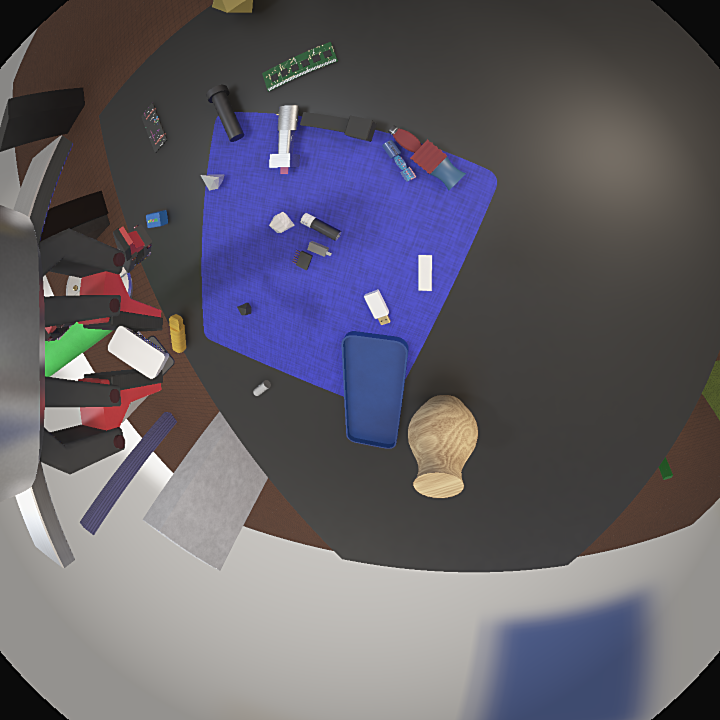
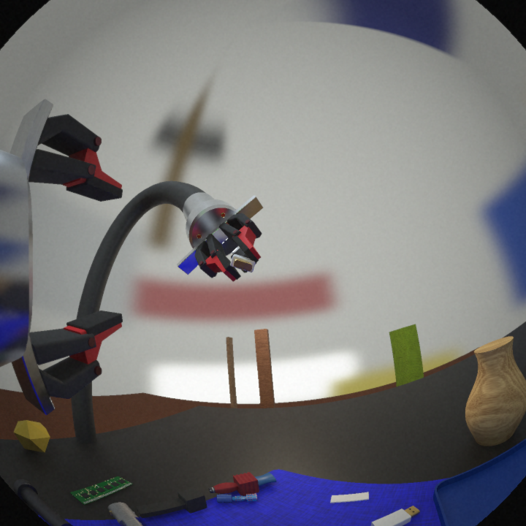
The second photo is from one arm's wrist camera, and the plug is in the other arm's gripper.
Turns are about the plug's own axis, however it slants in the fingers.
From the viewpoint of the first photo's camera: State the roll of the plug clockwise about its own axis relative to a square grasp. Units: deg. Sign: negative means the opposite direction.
31.3

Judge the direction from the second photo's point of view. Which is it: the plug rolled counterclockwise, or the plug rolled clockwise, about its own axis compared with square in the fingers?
counterclockwise

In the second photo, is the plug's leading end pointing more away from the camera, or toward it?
toward
